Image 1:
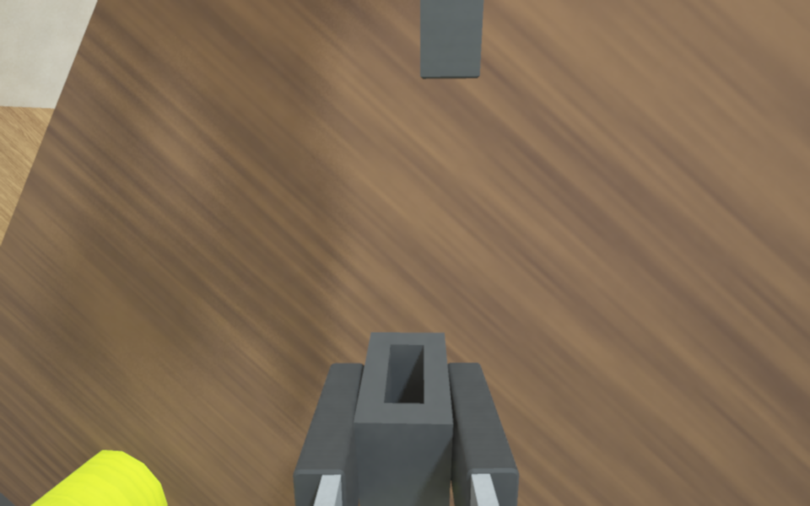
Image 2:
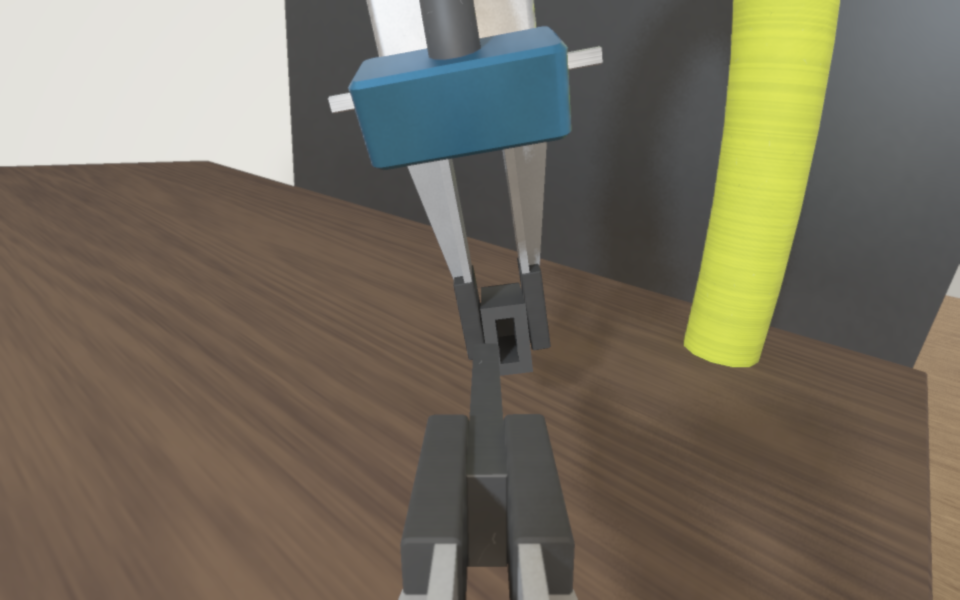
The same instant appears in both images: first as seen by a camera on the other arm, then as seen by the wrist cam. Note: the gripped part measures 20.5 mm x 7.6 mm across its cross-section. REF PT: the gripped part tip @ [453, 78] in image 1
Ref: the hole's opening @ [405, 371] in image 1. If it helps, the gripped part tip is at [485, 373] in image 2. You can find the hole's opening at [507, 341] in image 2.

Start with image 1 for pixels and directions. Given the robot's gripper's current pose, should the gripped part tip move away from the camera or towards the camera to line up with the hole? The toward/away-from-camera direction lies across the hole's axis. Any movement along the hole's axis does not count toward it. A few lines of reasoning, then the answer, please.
Image 1: tip at [453, 78], hole at [405, 371]
Image 2: tip at [485, 373], hole at [507, 341]
Let g be the gap along the axis, d the offset away from image 1's camera, and s the offset to the right in image 1
s ≈ 8.4 mm
In image 1 it looks 42.3 mm out along the axis: 0.79 g + 0.62 d - 0.03 s = 42.3
In image 2 it looks 9.4 mm out along the axis: 0.34 g + 0.94 d - 0.02 s = 9.4
Solving: g = 64.1 mm, d = -13.0 mm
Answer: away

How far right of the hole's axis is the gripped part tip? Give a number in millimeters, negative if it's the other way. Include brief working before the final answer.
Tip at [453, 78], hole at [405, 371]
Gap along the axis ≈ 64.4 mm
Pushed straight in, it lands at [443, 412]
Its miss has a component of 37.9 px right
Scale that way ≈ 4.5 px/mm
Offset = 37.9 / 4.5 = 8.4 mm
Answer: +8.4

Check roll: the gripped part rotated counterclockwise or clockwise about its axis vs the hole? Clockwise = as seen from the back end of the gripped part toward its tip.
clockwise

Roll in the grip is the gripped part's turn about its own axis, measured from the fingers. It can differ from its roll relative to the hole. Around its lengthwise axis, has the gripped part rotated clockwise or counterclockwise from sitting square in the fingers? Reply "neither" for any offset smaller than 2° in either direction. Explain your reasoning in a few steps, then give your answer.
Across its tip, its midline runs from [428, 78] to [479, 77]
Square in the fingers, that would run from [428, 78] to [479, 77]
So it's rolled about 0°
Answer: neither

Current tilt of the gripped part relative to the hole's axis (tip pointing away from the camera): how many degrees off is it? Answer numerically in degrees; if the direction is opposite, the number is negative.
0
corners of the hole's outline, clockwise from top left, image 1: [390, 344], [423, 344], [424, 403], [383, 403]
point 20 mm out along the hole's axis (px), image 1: [404, 296]
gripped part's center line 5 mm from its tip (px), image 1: [454, 41]
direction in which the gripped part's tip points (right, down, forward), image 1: [0.01, 0.92, 0.38]
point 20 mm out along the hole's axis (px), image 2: [509, 357]
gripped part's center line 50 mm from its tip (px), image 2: [486, 459]
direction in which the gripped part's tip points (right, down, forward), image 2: [0.01, -0.26, 0.97]
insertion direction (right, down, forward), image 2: [0.01, -0.26, 0.97]
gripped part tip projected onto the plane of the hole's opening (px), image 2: [485, 315]
